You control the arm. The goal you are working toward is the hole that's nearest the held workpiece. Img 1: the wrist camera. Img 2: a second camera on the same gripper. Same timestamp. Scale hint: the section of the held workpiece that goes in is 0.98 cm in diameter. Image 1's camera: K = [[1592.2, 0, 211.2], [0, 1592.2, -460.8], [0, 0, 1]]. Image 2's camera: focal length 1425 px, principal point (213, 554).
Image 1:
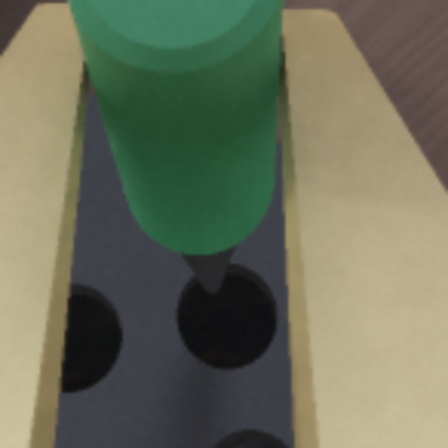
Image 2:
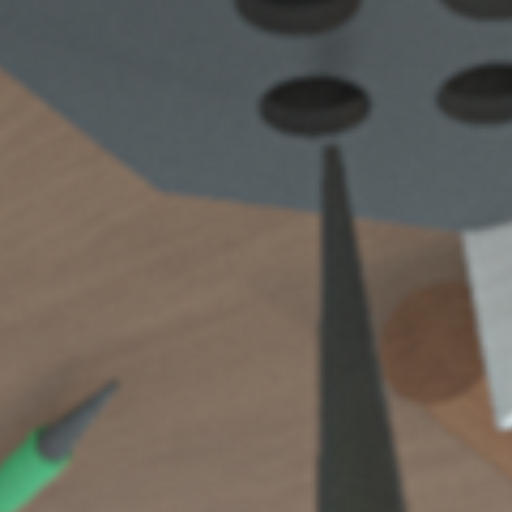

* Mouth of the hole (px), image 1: (227, 315)
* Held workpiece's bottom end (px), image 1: (212, 283)
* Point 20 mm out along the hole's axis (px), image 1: (233, 244)
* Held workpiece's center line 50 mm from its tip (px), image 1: (200, 182)
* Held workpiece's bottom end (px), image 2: (331, 149)
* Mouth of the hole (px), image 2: (314, 107)
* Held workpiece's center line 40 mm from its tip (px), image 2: (361, 505)
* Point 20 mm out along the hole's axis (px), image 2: (315, 294)
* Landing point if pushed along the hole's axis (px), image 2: (331, 119)
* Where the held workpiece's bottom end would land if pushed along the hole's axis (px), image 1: (211, 295)

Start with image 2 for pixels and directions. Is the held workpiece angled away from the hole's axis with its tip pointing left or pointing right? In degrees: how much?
Left, 3°

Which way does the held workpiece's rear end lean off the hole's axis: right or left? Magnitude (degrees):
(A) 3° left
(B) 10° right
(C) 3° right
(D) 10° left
C

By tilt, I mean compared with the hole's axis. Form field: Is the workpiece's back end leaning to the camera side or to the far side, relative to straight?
The back end leans 11° to the camera side.

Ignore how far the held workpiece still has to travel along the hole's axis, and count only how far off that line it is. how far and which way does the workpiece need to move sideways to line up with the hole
2 mm left

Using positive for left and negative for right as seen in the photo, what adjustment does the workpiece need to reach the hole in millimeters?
+2 mm

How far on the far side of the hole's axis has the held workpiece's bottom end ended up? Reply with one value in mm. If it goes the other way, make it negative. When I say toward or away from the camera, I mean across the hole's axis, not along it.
2
